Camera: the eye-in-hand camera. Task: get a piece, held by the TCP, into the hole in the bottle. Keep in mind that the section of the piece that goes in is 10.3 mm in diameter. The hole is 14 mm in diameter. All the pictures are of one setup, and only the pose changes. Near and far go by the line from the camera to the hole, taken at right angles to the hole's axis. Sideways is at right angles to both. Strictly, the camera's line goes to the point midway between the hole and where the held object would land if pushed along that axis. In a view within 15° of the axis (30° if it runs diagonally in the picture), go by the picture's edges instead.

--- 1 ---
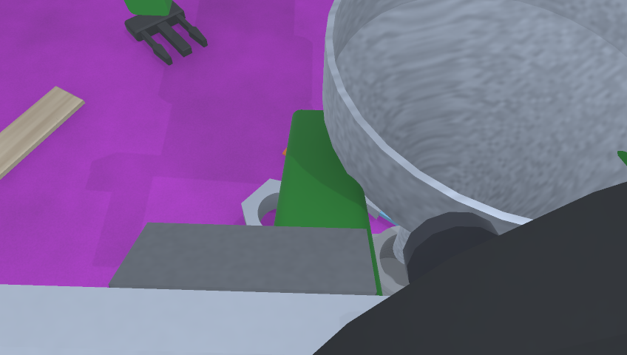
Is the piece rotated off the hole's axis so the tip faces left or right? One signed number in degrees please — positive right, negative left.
2.7
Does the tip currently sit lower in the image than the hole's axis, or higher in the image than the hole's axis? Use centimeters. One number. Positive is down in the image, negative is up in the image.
-0.16
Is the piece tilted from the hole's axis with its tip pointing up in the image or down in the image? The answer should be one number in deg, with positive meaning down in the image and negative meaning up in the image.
0.2
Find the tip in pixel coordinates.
x=409, y=249
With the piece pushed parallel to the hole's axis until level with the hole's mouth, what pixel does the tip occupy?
x=407, y=253
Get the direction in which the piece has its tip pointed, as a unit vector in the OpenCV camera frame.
[-0.01, 0.51, 0.86]

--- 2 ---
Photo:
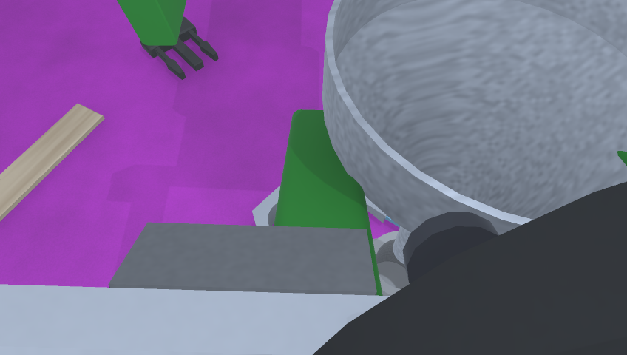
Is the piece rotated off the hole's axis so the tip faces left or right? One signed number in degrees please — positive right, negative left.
0.0
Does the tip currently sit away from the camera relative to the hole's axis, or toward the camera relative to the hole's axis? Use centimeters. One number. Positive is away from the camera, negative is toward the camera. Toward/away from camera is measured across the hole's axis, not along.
0.00
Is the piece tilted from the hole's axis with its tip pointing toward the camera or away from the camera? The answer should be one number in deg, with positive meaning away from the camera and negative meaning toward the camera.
0.0
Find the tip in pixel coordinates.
x=409, y=249
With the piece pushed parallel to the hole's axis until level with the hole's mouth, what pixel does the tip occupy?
x=401, y=263
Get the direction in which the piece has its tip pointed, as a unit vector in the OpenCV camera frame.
[-0.01, 0.51, 0.86]

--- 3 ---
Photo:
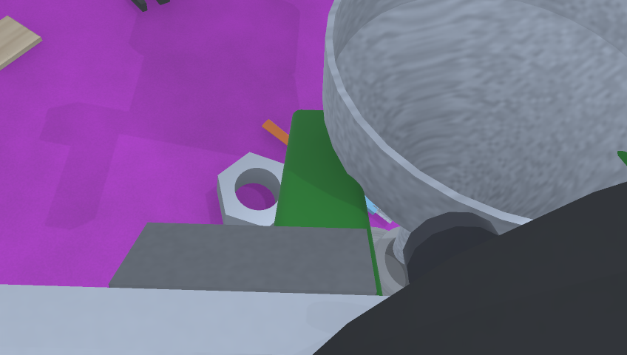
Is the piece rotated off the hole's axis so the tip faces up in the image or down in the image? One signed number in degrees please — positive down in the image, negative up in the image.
10.6
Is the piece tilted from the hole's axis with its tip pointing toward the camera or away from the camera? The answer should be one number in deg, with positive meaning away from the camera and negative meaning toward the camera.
8.4
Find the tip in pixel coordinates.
x=409, y=249
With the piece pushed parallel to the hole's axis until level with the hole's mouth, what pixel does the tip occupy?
x=406, y=251
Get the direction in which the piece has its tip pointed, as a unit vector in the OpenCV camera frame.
[-0.01, 0.51, 0.86]

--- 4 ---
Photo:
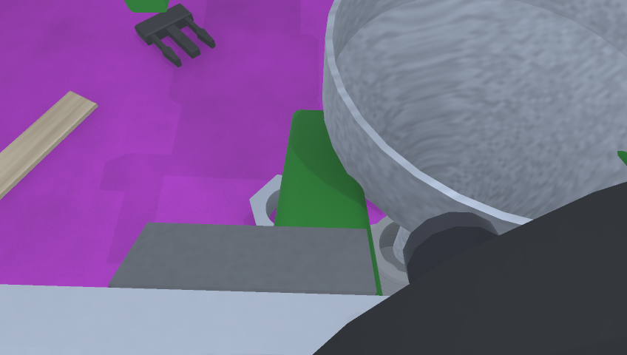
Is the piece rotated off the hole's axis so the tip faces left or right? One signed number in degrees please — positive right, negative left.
0.0
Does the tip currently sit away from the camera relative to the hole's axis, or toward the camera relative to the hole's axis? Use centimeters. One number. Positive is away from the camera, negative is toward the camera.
-0.11
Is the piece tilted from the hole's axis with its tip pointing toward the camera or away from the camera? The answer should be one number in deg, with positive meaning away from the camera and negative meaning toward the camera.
0.0
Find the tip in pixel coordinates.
x=409, y=249
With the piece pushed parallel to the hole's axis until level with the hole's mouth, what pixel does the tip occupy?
x=408, y=251
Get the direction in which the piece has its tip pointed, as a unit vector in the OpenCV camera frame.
[-0.01, 0.51, 0.86]

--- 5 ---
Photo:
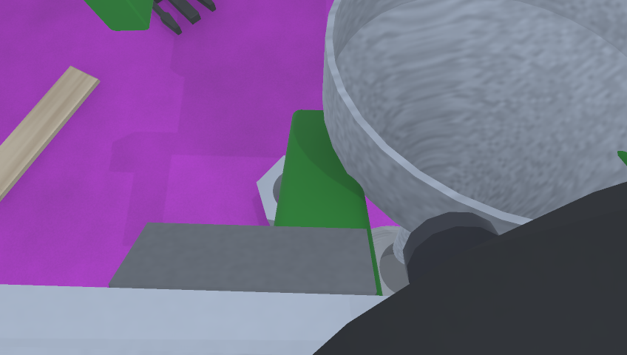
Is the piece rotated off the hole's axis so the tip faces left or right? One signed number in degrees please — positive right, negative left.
-2.6
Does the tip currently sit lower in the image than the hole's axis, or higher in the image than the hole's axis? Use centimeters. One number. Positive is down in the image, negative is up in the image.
-0.40
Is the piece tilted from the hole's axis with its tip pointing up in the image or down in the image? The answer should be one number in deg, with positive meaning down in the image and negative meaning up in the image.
9.2
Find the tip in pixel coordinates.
x=409, y=249
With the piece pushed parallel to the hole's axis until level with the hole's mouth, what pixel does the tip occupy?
x=408, y=251
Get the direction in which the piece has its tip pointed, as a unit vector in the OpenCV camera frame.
[-0.01, 0.51, 0.86]

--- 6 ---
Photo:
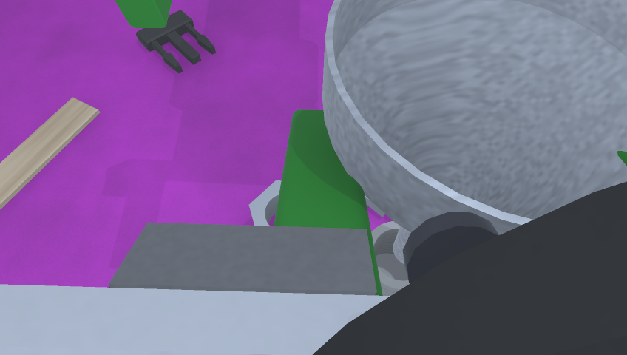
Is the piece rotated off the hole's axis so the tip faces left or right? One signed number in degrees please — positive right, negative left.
-0.3
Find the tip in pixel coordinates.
x=409, y=249
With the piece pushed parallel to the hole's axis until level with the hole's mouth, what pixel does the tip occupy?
x=405, y=256
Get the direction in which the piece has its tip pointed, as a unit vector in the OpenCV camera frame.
[-0.01, 0.51, 0.86]

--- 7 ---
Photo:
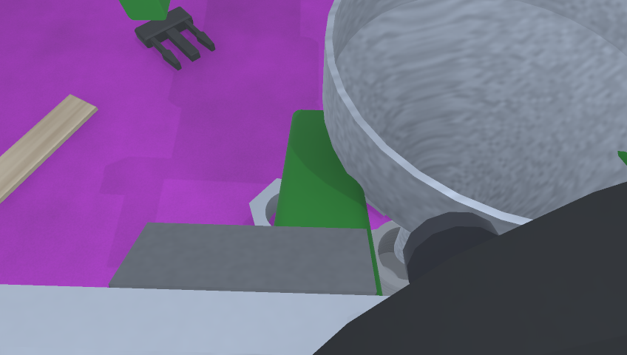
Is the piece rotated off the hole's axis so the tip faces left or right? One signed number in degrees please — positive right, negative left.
0.2
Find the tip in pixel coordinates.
x=410, y=249
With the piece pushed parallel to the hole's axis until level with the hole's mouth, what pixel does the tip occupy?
x=408, y=252
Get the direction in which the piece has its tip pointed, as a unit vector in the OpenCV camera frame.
[-0.01, 0.51, 0.86]

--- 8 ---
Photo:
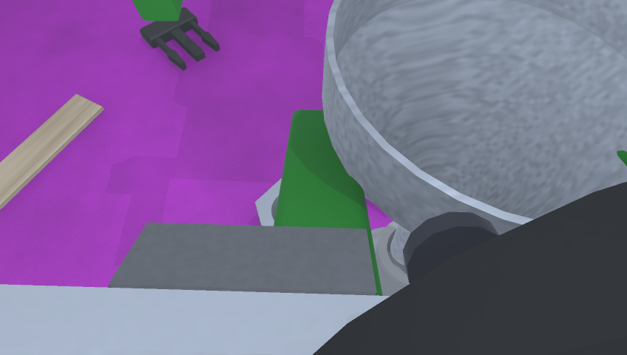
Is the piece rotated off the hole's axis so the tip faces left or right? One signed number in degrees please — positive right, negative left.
-0.6
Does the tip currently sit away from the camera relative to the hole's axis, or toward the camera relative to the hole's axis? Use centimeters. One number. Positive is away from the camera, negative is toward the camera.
-0.26
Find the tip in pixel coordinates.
x=406, y=249
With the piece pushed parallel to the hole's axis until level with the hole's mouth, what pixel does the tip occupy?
x=404, y=254
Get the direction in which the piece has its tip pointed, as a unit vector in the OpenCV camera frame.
[-0.03, 0.51, 0.86]
